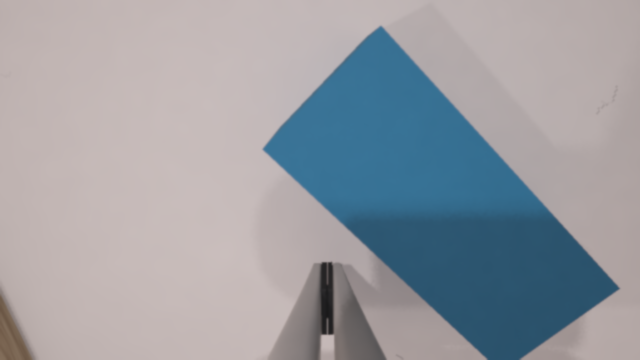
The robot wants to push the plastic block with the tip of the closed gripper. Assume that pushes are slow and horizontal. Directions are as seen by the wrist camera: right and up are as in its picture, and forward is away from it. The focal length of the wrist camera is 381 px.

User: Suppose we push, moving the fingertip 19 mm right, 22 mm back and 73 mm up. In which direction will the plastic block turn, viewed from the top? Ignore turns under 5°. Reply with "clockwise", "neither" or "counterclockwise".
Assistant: clockwise

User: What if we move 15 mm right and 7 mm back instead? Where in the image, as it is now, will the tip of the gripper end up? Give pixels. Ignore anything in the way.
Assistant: (369, 287)
